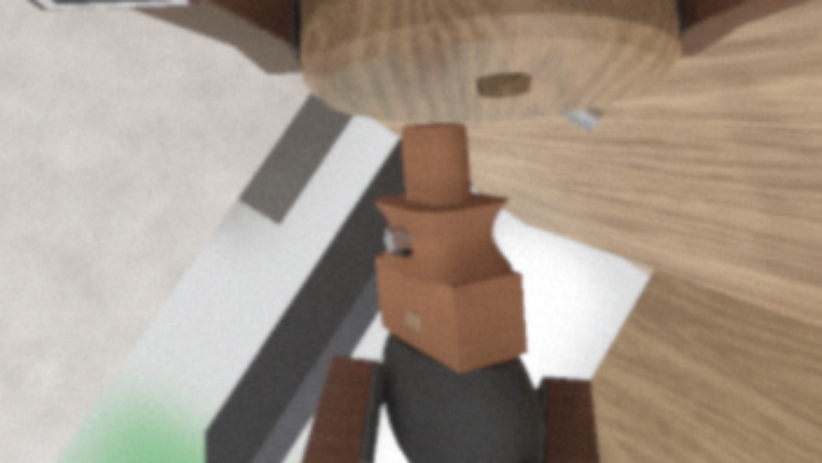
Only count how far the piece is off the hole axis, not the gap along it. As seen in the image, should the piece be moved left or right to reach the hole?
Right
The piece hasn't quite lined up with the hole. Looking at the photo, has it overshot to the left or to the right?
It has overshot to the left.
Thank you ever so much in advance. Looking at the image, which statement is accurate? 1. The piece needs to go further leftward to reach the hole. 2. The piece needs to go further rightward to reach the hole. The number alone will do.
2
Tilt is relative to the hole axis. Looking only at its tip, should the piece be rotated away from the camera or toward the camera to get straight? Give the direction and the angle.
Away from the camera, 14°
